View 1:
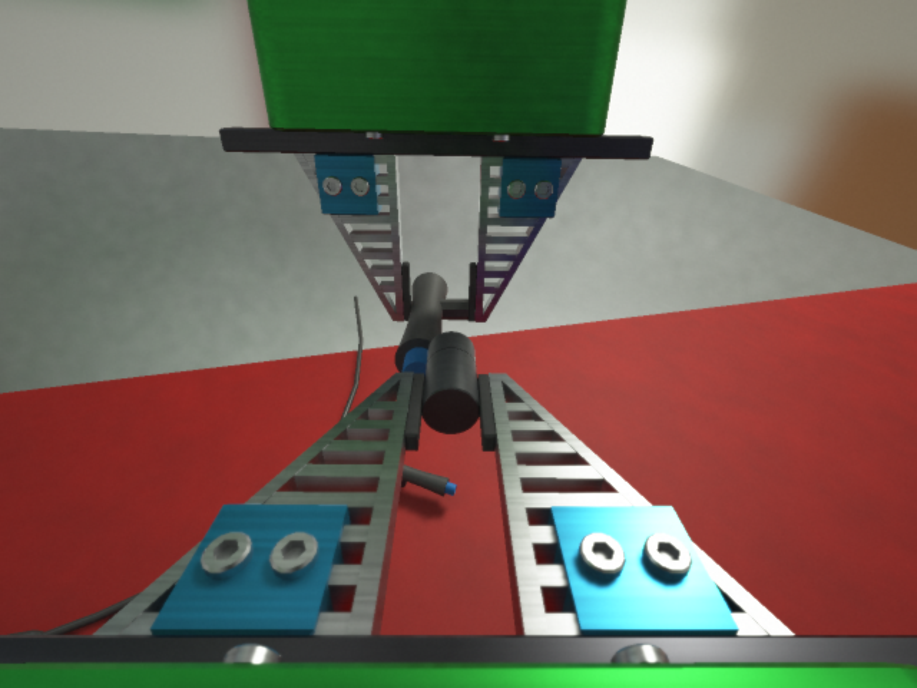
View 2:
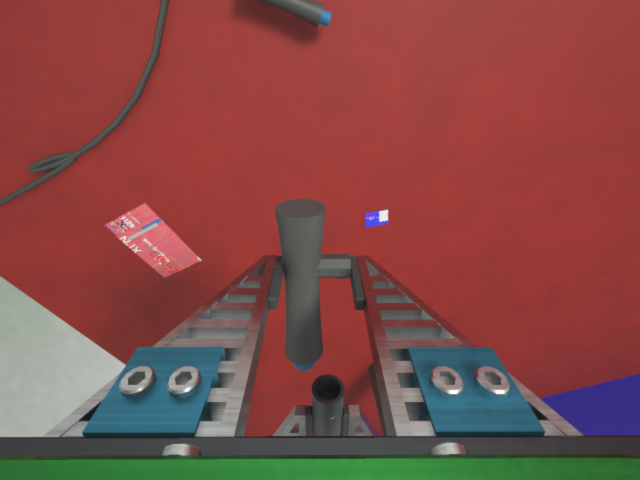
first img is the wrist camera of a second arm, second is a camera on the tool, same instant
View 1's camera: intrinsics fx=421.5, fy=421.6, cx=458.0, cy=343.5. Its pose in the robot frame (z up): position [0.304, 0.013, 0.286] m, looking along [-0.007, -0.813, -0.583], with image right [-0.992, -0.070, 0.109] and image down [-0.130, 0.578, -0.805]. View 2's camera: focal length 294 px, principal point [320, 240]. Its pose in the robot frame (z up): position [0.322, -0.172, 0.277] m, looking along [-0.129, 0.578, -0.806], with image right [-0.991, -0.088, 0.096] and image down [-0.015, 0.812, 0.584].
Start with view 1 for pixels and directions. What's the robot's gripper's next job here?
Move the held piece 8 mm right and 9 mm closer to the camera. Then slide it straight in.

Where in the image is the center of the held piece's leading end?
[417, 374]

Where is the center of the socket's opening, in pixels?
[451, 352]

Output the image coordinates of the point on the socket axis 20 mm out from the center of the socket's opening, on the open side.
[451, 317]

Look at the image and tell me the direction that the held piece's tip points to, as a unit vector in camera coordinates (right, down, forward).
[0.01, 0.47, -0.88]

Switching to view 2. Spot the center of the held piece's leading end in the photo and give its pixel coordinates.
[304, 362]

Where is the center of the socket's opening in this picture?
[328, 388]

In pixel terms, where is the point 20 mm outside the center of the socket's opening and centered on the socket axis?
[329, 348]

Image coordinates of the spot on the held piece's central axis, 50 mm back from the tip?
[301, 245]

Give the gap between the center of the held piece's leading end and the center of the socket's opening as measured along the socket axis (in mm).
3 mm

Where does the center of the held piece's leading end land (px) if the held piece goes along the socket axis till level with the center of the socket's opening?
[304, 367]

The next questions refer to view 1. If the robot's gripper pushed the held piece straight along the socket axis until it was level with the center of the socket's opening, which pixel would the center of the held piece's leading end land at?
[417, 380]

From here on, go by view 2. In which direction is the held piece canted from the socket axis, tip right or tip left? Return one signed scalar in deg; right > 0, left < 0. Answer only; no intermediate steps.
0
